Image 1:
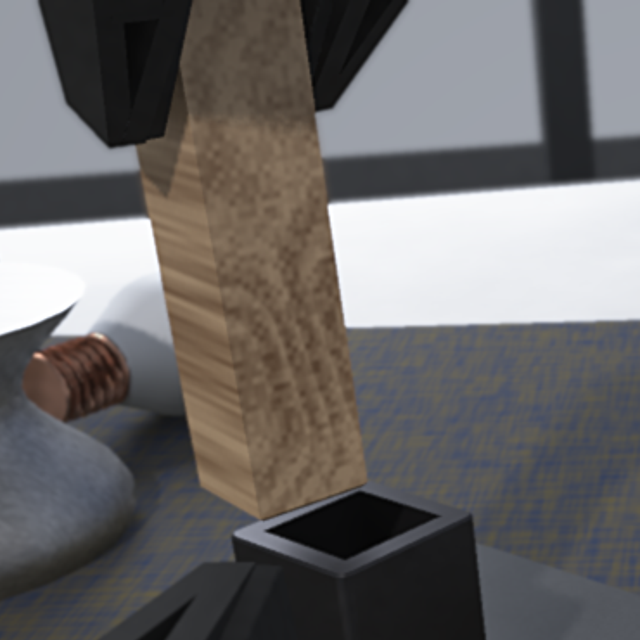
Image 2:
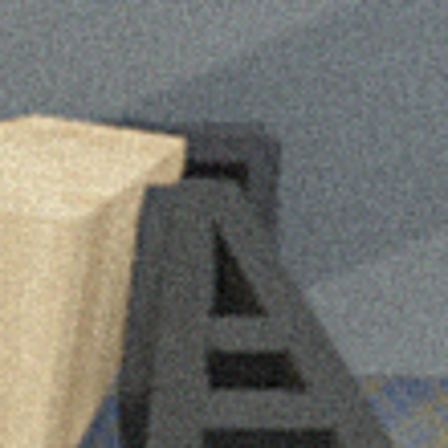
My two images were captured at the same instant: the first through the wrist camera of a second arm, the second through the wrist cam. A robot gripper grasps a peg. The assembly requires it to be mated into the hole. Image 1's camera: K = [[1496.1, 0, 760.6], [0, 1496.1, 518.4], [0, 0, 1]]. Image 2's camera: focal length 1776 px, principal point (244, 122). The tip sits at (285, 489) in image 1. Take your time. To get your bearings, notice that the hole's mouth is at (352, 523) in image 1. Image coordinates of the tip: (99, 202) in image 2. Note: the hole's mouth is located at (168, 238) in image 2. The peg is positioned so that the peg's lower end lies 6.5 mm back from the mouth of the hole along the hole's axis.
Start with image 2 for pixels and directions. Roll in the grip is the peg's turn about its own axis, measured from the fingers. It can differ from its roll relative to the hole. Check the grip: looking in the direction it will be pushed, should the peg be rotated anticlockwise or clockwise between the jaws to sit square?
It should be rotated anticlockwise between the jaws.
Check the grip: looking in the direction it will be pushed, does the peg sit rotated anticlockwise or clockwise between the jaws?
It sits rotated clockwise between the jaws.
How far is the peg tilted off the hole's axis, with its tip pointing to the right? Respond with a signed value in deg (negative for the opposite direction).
1
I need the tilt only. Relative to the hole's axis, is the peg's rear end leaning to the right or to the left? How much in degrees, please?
1° left
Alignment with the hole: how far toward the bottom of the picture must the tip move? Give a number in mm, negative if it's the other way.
4.2
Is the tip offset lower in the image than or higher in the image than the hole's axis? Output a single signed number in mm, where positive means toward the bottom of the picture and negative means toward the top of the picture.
-4.2
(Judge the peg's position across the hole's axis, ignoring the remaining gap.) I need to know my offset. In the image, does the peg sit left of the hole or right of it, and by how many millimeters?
Left of it, 6.7 mm
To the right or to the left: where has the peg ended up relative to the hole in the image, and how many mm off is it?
To the left, 6.7 mm
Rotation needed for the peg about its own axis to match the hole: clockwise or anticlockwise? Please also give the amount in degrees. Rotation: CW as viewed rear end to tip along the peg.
9° anticlockwise
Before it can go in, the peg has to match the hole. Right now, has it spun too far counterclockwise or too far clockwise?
clockwise
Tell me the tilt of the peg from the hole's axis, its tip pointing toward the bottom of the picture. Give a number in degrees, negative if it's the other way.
-1
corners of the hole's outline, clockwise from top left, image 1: (262, 531), (359, 489), (441, 515), (345, 560)
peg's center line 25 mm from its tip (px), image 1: (254, 304)
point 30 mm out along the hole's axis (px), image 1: (321, 307)
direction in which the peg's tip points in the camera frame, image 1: [0.02, 0.90, 0.43]
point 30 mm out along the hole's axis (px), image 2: (150, 266)
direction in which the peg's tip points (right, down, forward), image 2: [0.02, -0.03, 1.00]
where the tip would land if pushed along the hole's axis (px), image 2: (104, 198)
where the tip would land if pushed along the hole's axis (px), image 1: (292, 534)
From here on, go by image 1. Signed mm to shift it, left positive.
-7.9 mm
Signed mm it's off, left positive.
7.9 mm
